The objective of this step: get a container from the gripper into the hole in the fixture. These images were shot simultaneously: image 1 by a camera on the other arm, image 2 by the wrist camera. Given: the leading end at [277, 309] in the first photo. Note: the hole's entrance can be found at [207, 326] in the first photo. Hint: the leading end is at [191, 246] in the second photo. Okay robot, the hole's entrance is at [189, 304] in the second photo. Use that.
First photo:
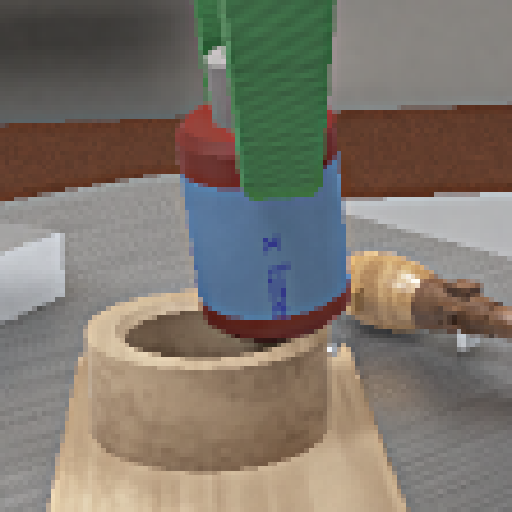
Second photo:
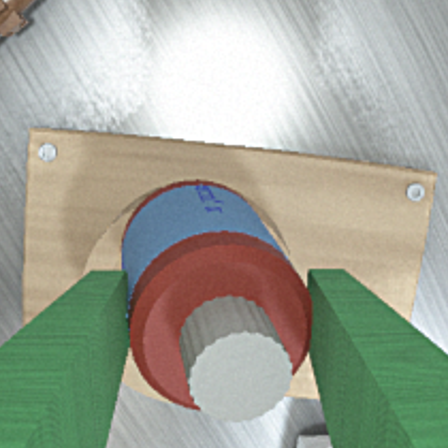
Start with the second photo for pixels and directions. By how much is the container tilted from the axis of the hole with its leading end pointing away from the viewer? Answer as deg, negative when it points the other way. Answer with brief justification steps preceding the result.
Leading end at [191, 246]
50 mm back along its center line: [236, 365]
If it were straight, that would be at [178, 326]
The difference has a component of 33.6 px away from the viewer
At about 6.48 px/mm, that's 33.6 / 6.48 = 5.2 mm
Its rear end leans asin(5.2 / 50) = 6° that way, so its leading end points toward the viewer
Final answer: -6

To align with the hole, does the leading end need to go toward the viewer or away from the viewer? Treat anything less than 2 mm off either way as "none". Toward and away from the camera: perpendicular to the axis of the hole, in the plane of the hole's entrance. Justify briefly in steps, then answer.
The second photo: leading end at [191, 246], hole at [189, 304]
The first photo: leading end at [277, 309], hole at [207, 326]
Let g be the gap along the axis, d the offset away from the second photo's camera, and s the offset to the right in the second photo
s ≈ -1.4 mm
In the second photo it looks -12.4 mm out along the axis: 0.31 g + 0.95 d + 0.01 s = -12.4
In the first photo it looks 3.1 mm out along the axis: 0.95 g + 0.01 d - 0.32 s = 3.1
Solving: g = 2.9 mm, d = -14.0 mm
Final answer: Away

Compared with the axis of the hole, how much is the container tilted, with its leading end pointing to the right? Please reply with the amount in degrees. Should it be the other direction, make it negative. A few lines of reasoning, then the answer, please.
Leading end at [191, 246]
50 mm back along its center line: [236, 365]
If it were straight, that would be at [178, 326]
The difference has a component of 63.7 px to the right
At about 6.95 px/mm, that's 63.7 / 6.95 = 9.2 mm
Its rear end leans asin(9.2 / 50) = 11° that way, so its leading end points to the left
Final answer: -11
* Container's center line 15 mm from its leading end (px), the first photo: [268, 243]
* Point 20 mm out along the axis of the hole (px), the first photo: [205, 230]
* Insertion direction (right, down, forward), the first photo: [0.02, 0.94, 0.33]
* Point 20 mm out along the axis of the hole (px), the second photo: [185, 336]
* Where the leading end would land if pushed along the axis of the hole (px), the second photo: [192, 242]
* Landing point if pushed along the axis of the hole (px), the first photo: [277, 322]

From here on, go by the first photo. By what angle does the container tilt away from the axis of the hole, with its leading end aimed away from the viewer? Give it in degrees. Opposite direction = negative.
11

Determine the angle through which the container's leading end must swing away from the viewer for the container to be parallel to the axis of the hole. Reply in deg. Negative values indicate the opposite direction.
-11

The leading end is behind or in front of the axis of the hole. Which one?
Behind

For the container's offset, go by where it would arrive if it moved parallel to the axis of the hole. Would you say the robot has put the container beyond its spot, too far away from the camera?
Yes
